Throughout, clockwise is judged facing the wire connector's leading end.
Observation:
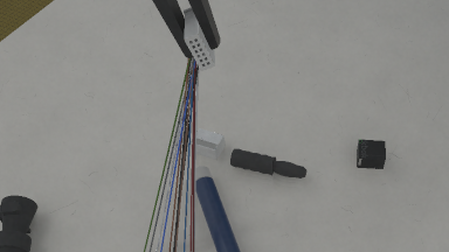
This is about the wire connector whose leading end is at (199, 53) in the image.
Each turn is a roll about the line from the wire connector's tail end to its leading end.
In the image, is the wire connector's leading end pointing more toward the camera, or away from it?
toward
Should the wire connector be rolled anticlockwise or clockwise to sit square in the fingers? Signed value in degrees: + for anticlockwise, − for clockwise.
0
